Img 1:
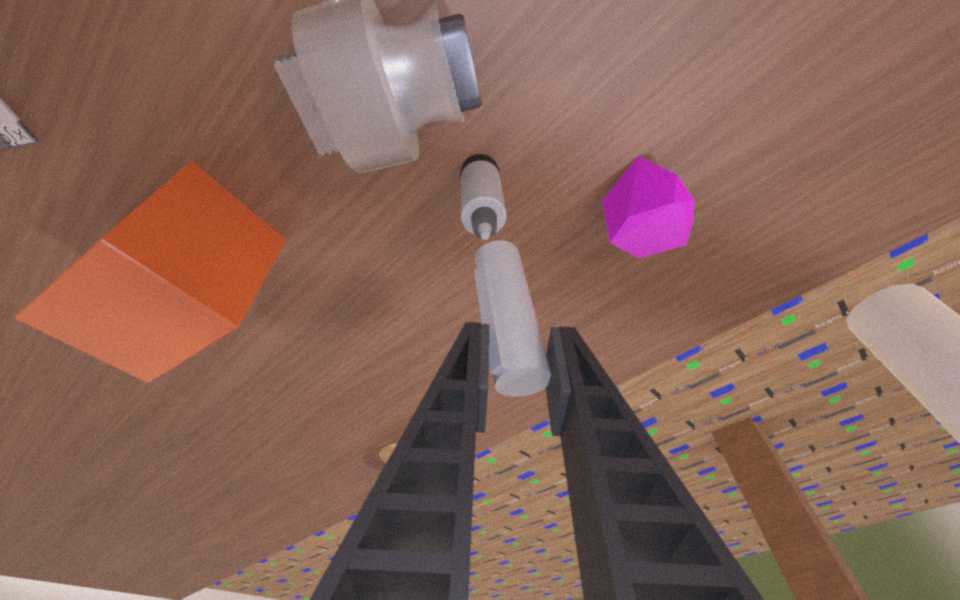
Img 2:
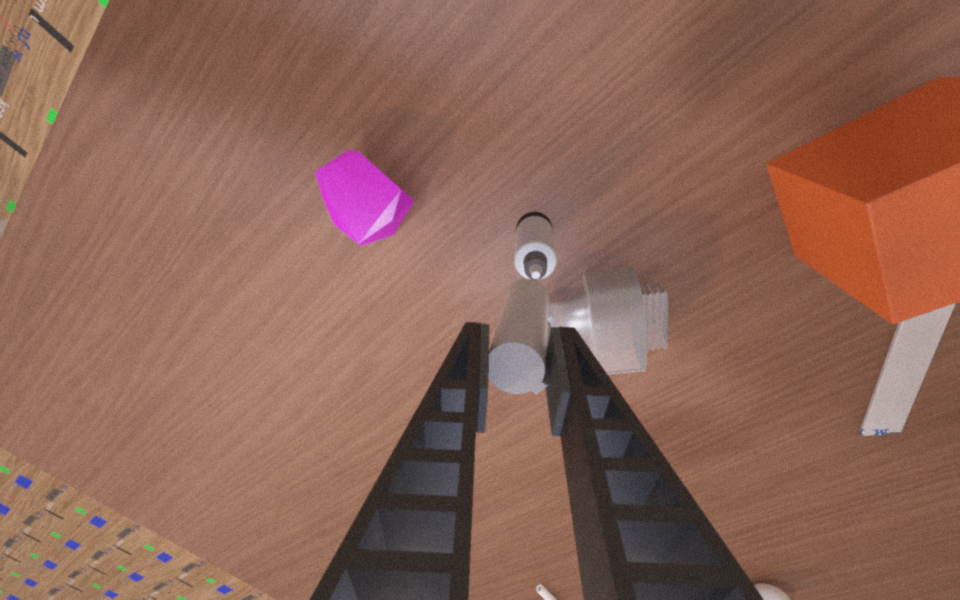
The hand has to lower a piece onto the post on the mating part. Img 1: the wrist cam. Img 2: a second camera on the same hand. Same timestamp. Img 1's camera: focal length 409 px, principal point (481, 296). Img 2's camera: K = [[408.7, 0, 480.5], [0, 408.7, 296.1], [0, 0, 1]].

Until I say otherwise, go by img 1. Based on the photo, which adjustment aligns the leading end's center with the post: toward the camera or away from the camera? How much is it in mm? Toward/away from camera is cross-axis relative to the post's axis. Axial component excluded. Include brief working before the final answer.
Img 1: leading end at (496, 257), post at (485, 236)
Img 2: leading end at (527, 298), post at (535, 275)
Let g be the gap along the axis, d the offset away from img 1's camera, and s the offset to the right in img 1
s ≈ 3.4 mm
In img 1 it looks 7.8 mm out along the axis: 0.55 g + 0.83 d - 0.02 s = 7.8
In img 2 it looks 8.6 mm out along the axis: 0.44 g - 0.9 d = 8.6
Solving: g = 16.5 mm, d = -1.5 mm
Final answer: away, 1.5 mm
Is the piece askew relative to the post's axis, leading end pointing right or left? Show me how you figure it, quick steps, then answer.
Leading end at (496, 257)
50 mm back along its center line: (522, 379)
If it were straight, that would be at (510, 367)
The difference has a component of 11.8 px right
At about 3.65 px/mm, that's 11.8 / 3.65 = 3.2 mm
Its tail end leans asin(3.2 / 50) = 4° that way, so its leading end points left
Final answer: left
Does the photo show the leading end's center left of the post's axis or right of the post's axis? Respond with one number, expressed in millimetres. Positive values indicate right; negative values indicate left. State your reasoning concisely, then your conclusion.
Leading end at (496, 257), post at (485, 236)
Gap along the axis ≈ 16.5 mm
Pushed straight on, it lands at (493, 231)
Its miss has a component of 8.8 px right
Scale that way ≈ 2.56 px/mm
Offset = 8.8 / 2.56 = 3.4 mm
Final answer: +3.4
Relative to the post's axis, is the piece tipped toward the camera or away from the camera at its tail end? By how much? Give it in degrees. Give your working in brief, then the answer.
If it were straight, the piece would be seen about 37° from end-on
It's seen about 44° from end-on
Its tail end leans 44 - 37 = 7° away from the camera, so its leading end points toward the camera
Final answer: away, 7°
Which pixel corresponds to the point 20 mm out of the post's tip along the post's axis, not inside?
(488, 267)
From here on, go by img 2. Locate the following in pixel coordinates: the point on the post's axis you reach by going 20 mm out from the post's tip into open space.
(536, 298)
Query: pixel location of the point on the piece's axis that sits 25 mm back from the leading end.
(522, 326)
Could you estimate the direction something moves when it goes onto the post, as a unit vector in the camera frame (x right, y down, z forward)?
[0.10, -0.49, 0.87]
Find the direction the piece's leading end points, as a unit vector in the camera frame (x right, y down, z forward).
[0.17, -0.37, 0.91]
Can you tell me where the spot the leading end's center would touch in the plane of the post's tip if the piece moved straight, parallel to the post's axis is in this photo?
(527, 278)
